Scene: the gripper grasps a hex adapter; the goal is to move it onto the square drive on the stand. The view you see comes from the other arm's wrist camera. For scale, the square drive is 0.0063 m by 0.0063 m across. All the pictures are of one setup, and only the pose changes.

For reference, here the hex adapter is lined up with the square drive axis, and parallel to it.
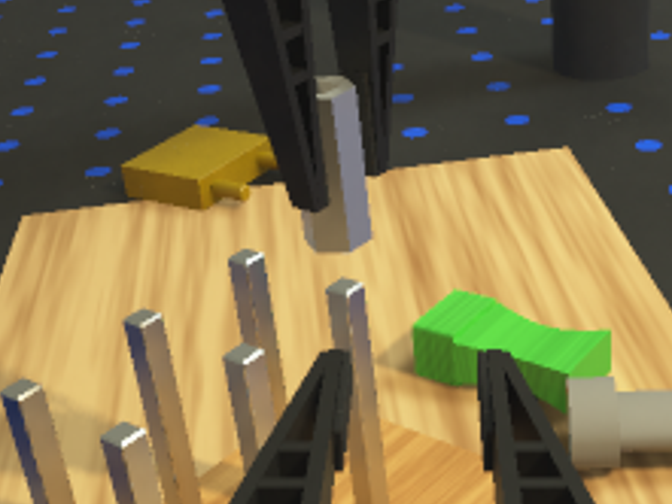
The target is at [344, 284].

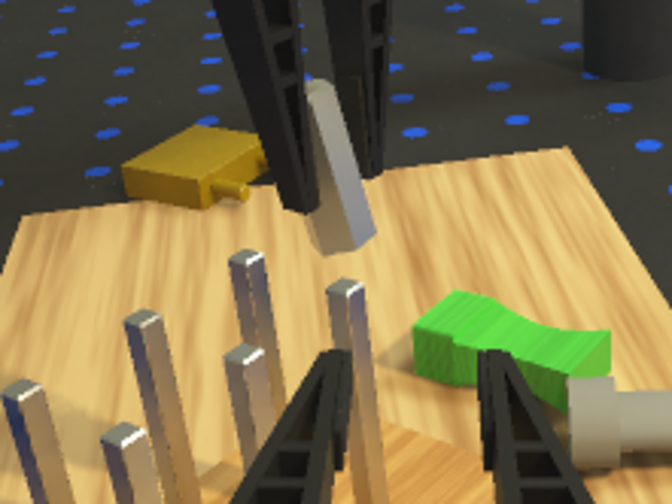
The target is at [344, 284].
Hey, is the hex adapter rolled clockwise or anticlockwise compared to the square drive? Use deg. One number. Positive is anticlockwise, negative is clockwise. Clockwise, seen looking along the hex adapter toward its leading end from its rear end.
1
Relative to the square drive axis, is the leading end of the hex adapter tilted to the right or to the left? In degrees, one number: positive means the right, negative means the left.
9
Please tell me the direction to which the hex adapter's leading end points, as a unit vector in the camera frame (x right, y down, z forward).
[0.24, 0.84, 0.49]

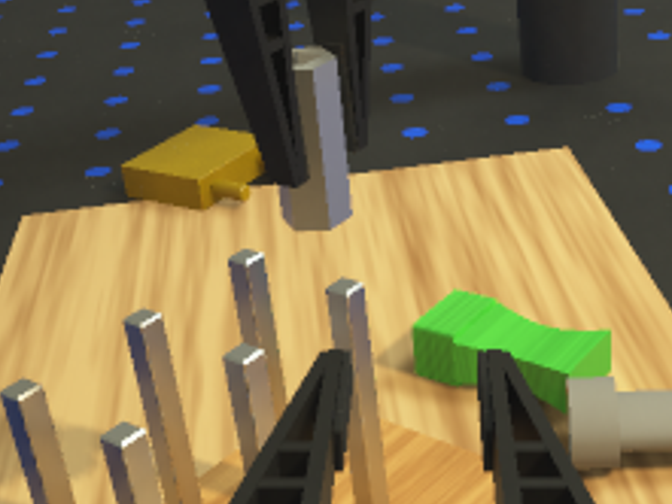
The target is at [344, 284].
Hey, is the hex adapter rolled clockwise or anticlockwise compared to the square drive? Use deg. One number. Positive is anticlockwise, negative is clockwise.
2
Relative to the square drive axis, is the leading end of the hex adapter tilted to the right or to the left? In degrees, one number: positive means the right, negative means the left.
-1
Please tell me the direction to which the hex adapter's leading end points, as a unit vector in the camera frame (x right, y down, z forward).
[0.06, 0.86, 0.51]

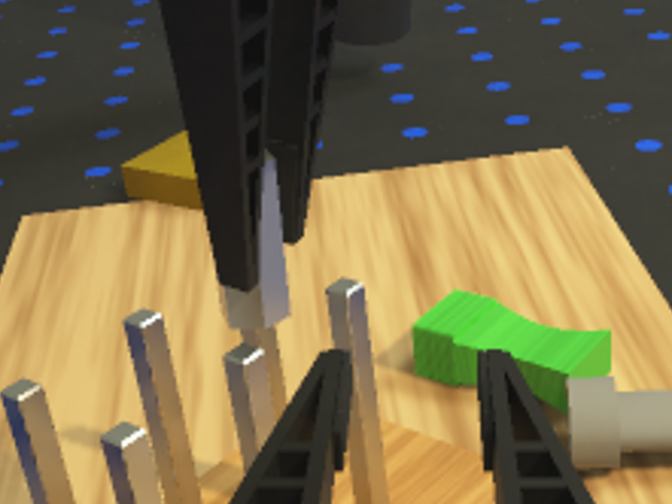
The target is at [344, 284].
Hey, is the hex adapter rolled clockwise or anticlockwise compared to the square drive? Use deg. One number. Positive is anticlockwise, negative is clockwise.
-2
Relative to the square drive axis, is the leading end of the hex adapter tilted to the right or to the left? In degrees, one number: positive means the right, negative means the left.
-2
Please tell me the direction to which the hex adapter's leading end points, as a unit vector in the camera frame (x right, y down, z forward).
[0.04, 0.88, 0.47]

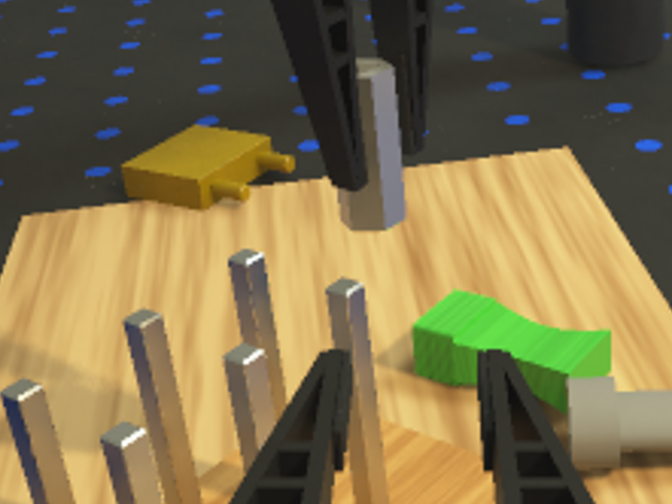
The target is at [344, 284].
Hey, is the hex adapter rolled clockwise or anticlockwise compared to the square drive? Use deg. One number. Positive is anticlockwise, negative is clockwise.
0
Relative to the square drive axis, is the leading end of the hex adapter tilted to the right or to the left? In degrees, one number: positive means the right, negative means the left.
-1
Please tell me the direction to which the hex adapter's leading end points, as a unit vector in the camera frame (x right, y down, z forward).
[0.07, 0.88, 0.47]

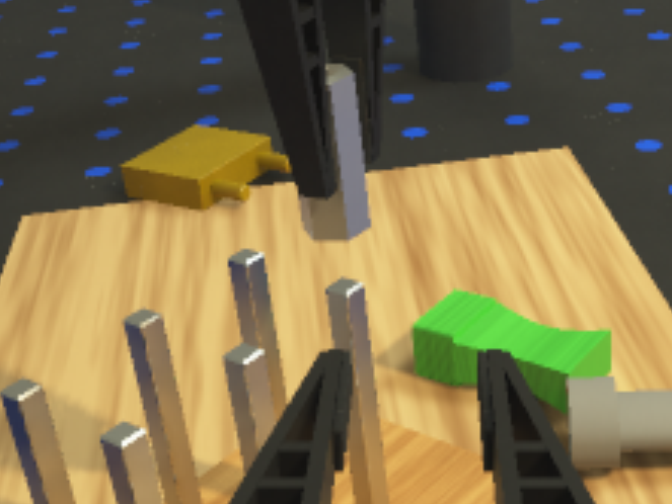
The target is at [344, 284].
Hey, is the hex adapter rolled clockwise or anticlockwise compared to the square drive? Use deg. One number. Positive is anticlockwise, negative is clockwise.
0
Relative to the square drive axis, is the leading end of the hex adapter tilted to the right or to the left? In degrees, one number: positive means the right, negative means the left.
0
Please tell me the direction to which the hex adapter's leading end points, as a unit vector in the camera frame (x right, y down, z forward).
[0.08, 0.86, 0.50]

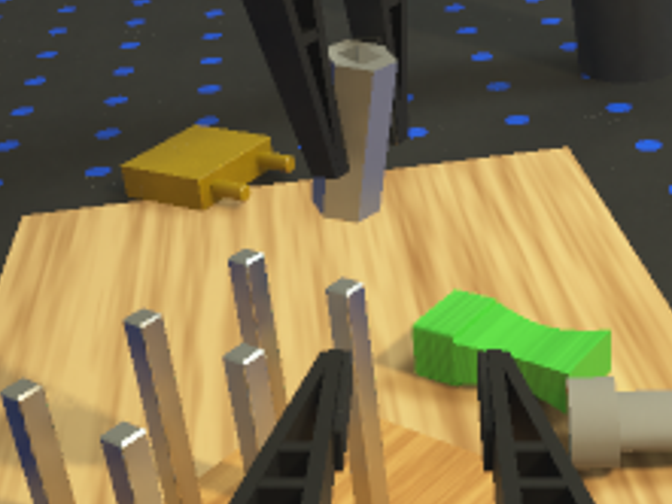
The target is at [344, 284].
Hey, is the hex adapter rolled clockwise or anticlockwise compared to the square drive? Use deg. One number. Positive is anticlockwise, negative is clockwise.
0
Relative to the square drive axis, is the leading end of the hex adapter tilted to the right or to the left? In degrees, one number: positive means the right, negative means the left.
-11
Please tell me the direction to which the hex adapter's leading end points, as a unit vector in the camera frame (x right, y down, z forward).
[-0.12, 0.81, 0.57]

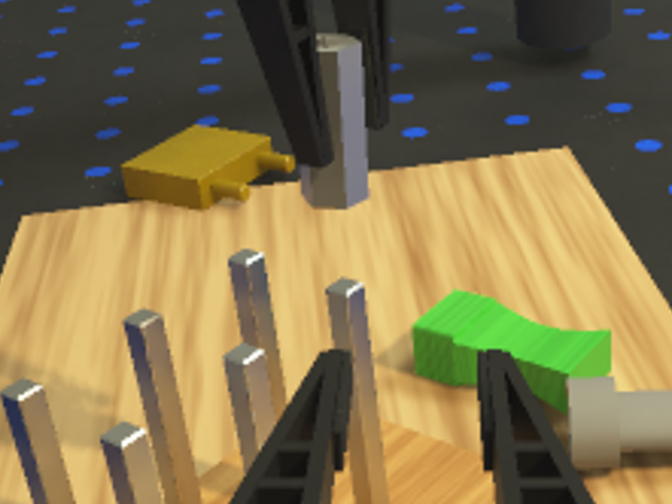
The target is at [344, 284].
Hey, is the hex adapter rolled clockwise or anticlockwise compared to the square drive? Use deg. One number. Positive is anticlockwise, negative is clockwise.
-1
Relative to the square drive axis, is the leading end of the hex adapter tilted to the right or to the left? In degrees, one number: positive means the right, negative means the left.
-3
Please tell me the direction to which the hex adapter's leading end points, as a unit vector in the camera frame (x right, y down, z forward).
[0.03, 0.89, 0.46]
